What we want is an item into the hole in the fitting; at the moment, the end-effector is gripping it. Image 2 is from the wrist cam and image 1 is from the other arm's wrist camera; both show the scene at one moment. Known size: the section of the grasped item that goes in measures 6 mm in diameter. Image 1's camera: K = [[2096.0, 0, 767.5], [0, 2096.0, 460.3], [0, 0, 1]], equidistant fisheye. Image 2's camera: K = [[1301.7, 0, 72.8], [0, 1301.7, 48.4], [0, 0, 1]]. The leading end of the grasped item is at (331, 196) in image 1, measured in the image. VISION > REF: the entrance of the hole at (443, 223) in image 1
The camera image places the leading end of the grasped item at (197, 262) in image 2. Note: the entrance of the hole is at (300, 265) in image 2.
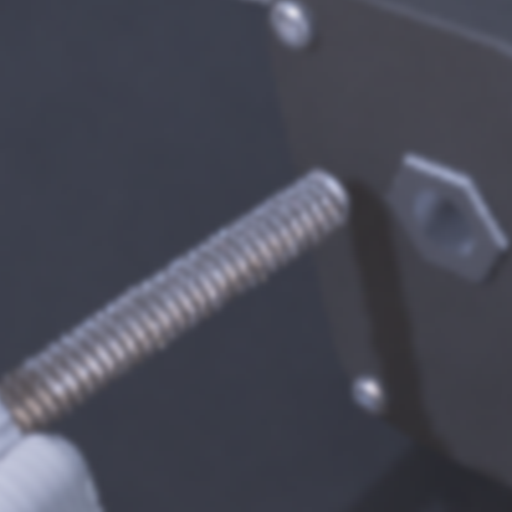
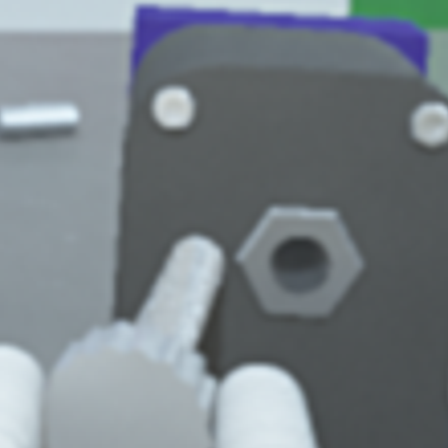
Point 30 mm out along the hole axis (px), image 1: (224, 423)
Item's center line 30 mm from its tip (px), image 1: (77, 366)
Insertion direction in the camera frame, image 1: [0.54, -0.62, 0.57]
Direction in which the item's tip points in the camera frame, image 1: [0.66, -0.55, 0.51]
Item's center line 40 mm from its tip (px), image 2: (133, 407)
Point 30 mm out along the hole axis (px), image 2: (334, 371)
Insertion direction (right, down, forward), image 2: [0.07, -0.16, 0.99]
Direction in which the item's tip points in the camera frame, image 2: [0.22, -0.14, 0.96]
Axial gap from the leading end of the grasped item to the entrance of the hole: 3 mm
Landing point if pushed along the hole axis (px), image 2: (196, 255)
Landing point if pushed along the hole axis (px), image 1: (348, 182)
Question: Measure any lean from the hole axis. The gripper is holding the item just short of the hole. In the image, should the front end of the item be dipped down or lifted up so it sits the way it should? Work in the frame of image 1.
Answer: up
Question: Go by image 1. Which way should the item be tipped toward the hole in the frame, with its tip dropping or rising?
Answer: rising
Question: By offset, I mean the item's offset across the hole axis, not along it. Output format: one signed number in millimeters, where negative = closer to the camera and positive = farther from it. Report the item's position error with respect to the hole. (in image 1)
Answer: 8
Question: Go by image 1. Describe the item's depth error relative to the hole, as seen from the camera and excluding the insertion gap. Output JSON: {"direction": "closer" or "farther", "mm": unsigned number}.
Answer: {"direction": "farther", "mm": 8}
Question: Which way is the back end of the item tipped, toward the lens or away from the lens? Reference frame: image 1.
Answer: Away from the lens
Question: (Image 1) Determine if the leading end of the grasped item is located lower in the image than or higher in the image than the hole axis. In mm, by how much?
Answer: Higher, 9 mm
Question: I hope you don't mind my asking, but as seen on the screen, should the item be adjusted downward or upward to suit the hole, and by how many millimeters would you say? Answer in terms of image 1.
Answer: Downward, 9 mm
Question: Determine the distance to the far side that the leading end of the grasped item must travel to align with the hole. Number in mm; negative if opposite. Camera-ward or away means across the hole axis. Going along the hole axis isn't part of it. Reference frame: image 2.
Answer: 3
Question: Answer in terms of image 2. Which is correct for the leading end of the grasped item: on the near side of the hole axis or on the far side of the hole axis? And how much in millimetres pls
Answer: Near side, 3 mm
